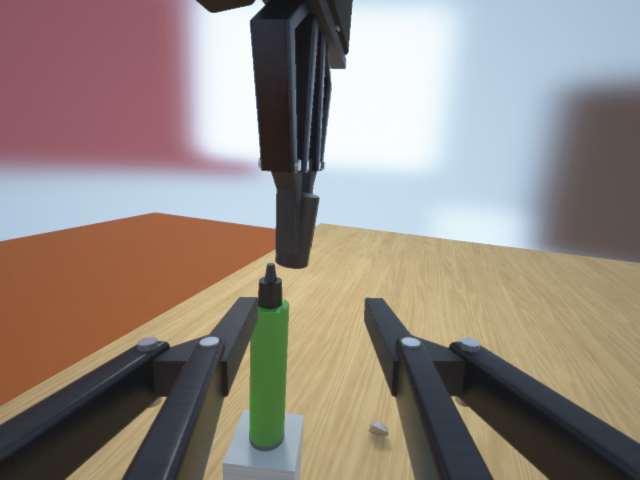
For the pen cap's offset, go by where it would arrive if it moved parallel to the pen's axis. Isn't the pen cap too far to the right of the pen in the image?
Yes

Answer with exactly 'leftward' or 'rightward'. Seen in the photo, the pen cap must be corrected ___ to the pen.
leftward

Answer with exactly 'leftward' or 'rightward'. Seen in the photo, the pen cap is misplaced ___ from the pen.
rightward

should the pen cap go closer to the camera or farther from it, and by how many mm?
farther from the camera, 3.6 mm

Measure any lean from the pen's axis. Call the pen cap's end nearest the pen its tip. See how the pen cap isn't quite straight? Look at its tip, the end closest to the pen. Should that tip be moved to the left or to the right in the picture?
Right

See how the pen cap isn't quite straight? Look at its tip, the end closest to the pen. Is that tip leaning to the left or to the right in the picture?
Left
